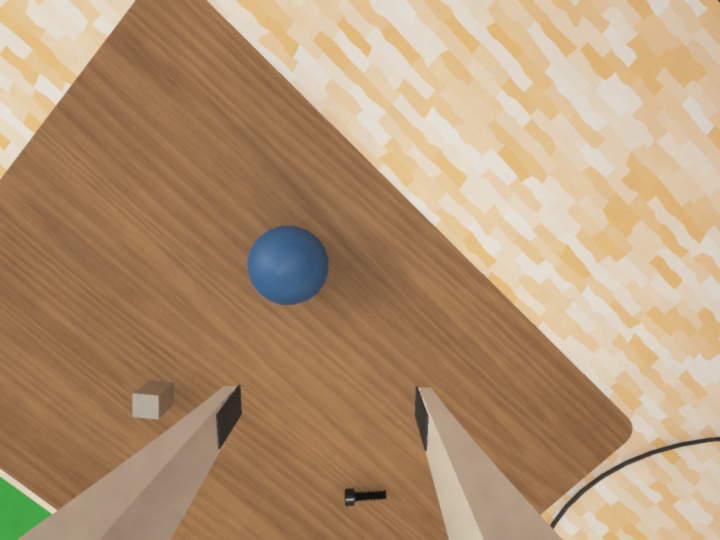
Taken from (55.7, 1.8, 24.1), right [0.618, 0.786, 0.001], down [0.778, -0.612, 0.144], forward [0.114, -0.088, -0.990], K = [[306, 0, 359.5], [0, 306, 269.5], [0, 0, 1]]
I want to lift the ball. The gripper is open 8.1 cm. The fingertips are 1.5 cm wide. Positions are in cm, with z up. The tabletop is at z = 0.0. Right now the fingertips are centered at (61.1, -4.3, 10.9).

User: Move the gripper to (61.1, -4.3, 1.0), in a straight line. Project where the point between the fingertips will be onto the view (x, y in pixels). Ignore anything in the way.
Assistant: (341, 329)

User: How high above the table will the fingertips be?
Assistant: 1.0 cm

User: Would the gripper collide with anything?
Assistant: No
